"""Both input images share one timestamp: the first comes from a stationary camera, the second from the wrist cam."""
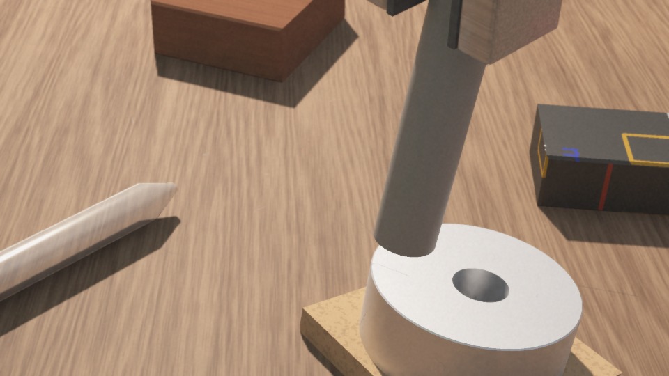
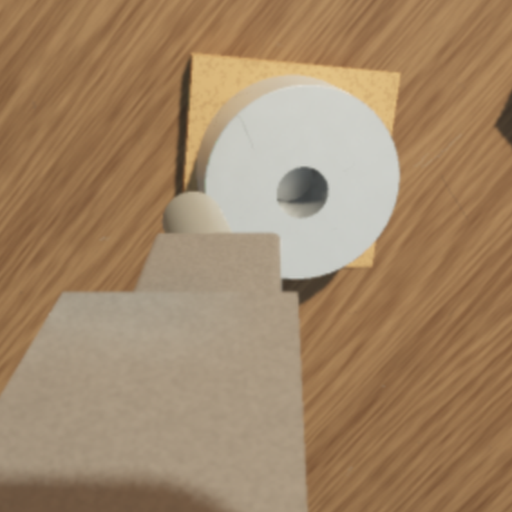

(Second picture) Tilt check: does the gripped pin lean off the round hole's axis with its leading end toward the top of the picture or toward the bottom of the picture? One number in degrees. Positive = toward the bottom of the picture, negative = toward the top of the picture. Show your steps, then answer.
Leading end at (192, 220)
10 mm back along its center line: (198, 235)
If it were straight, that would be at (197, 234)
The difference has a component of 1.3 px toward the bottom of the picture
At about 4.32 px/mm, that's 1.3 / 4.32 = 0.3 mm
Its back end leans asin(0.3 / 10) = 2° that way, so its leading end points toward the top of the picture
Answer: -2
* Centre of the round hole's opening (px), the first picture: (480, 284)
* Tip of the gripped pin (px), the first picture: (404, 238)
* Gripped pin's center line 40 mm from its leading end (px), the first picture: (447, 72)
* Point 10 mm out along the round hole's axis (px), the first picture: (489, 251)
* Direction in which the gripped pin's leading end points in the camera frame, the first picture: [-0.18, 0.85, 0.50]
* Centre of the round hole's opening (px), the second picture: (302, 192)
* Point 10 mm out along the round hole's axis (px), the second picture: (312, 203)
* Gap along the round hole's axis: 23.5 mm
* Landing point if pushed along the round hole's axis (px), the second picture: (182, 192)
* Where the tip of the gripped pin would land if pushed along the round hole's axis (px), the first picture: (386, 323)
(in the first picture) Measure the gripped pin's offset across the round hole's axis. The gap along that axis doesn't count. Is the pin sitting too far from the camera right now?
No
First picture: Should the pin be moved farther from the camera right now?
Yes
